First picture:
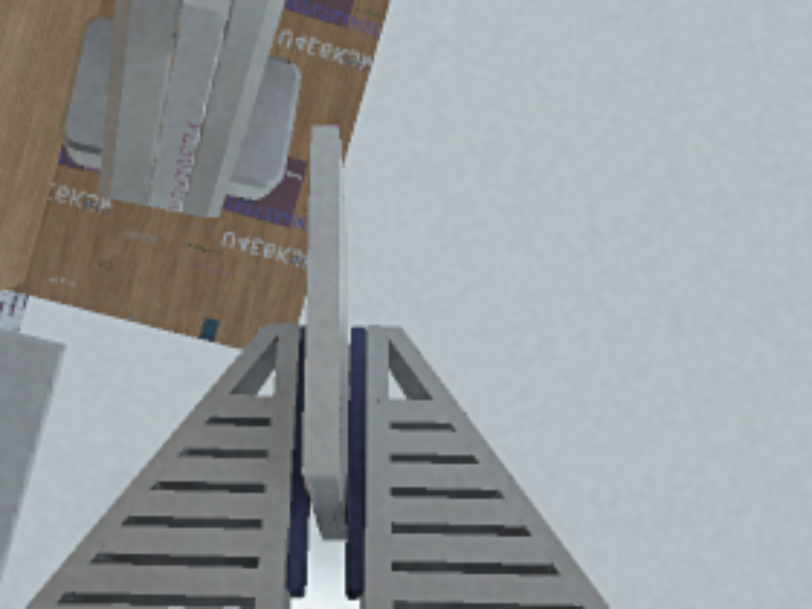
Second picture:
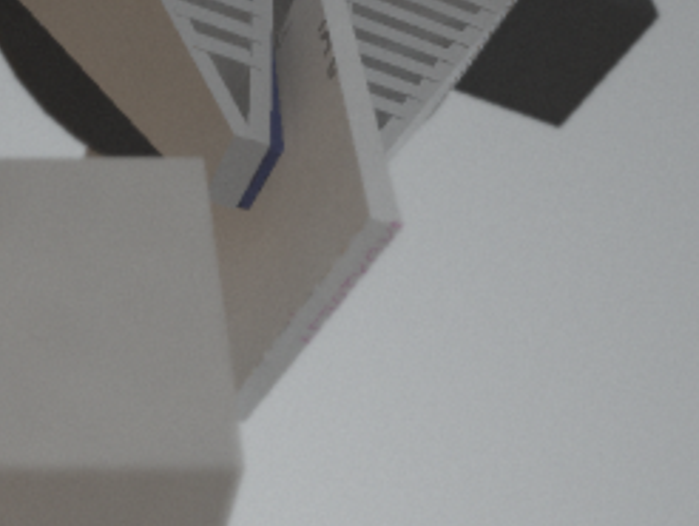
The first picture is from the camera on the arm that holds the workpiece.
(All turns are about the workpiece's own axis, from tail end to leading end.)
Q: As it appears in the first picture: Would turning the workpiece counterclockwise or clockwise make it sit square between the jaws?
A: clockwise

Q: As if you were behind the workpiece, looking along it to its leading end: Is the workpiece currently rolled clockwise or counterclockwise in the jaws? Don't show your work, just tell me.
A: counterclockwise

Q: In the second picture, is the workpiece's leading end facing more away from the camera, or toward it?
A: toward
